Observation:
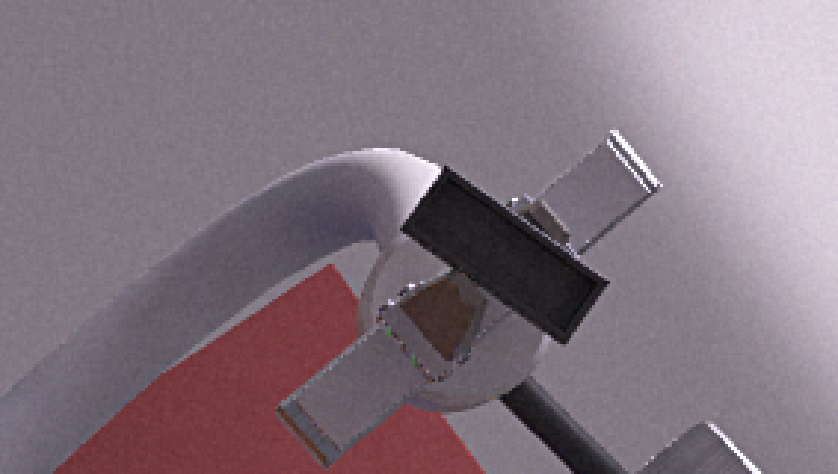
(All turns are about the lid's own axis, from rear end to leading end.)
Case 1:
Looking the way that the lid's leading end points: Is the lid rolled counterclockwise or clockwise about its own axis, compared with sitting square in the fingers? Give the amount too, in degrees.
clockwise, 14°
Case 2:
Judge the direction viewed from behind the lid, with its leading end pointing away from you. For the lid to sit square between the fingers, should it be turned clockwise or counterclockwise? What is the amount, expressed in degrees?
counterclockwise, 14°
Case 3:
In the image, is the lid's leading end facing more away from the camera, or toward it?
toward
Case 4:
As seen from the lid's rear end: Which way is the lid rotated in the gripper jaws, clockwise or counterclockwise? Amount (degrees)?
clockwise, 14°
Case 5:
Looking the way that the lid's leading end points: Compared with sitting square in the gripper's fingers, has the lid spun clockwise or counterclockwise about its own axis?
clockwise
